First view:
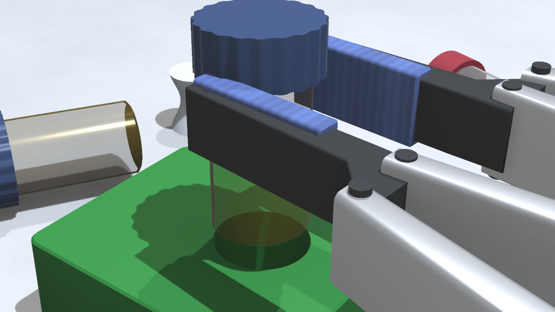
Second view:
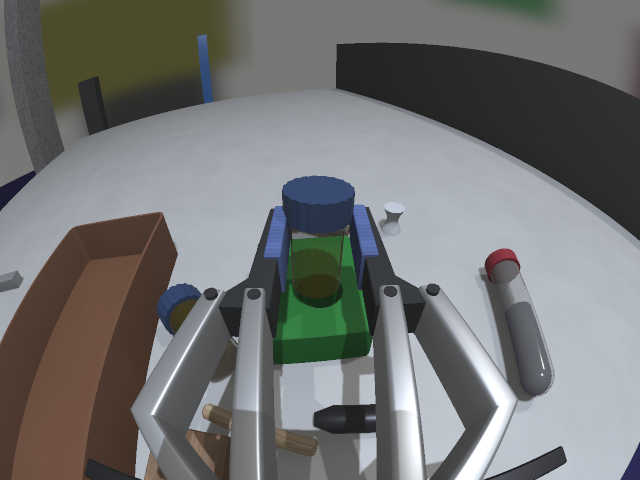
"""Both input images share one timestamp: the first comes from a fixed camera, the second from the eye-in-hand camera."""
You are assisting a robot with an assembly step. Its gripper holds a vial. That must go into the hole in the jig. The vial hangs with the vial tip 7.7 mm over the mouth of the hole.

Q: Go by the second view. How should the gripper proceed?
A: Swing the vial's tail end 2° left and 4° towards the camera, pivoting on its leading end. Shift the vial 2.1 mm right and 1.3 mm away from the camera. Then guide it straight in.
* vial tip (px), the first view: [260, 221]
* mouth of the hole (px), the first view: [262, 239]
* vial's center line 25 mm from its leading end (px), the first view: [260, 140]
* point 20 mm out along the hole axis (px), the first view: [263, 179]
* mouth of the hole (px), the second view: [319, 290]
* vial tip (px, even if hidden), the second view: [316, 282]
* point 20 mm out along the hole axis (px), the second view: [319, 265]
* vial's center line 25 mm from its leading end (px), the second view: [316, 247]
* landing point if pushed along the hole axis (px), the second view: [316, 291]
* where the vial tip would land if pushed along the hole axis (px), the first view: [260, 244]
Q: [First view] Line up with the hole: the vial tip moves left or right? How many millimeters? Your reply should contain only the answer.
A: 0.5 mm right
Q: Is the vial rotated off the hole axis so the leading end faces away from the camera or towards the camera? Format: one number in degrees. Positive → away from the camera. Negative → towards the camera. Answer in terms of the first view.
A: -4
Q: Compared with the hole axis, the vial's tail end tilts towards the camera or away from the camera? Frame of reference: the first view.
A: away
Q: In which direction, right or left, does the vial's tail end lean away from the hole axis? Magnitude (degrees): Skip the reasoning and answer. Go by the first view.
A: 1° left
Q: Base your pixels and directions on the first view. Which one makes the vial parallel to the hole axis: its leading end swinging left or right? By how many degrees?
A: 1° left
